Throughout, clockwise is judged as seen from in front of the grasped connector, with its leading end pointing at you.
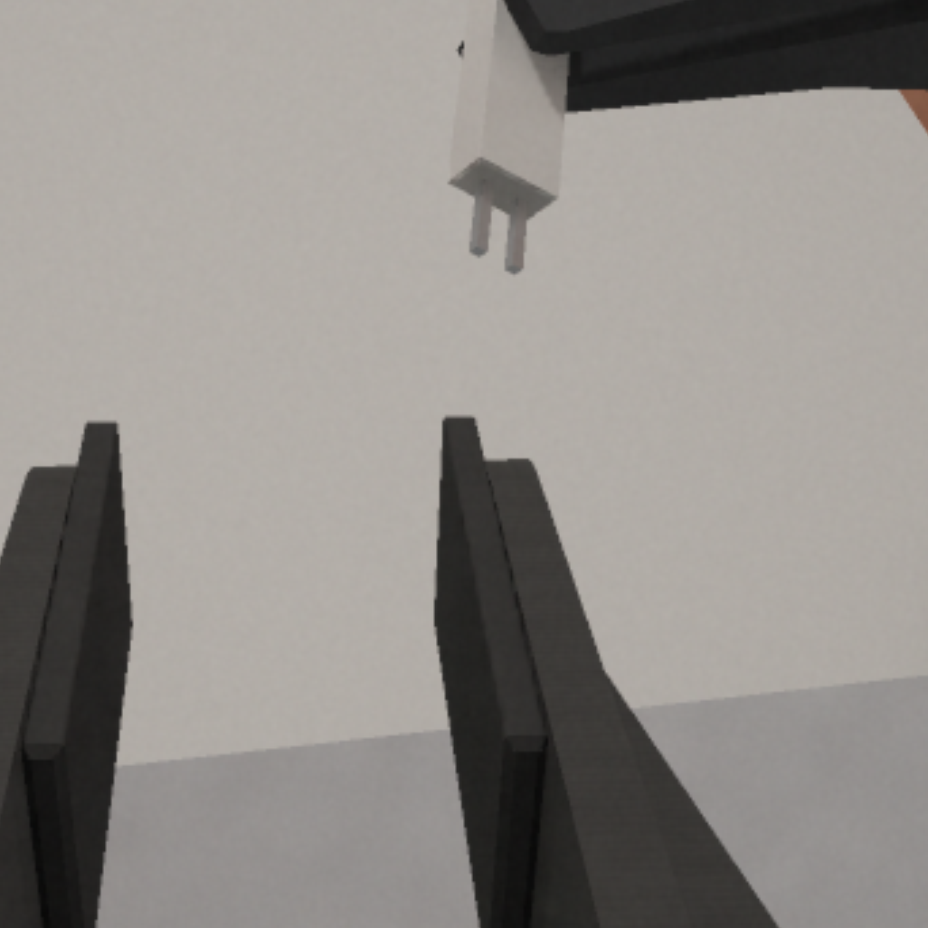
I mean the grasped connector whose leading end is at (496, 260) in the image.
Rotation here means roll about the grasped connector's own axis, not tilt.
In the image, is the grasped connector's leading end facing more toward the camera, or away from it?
toward

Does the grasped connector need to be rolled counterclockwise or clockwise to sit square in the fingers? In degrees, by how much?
counterclockwise, 13°
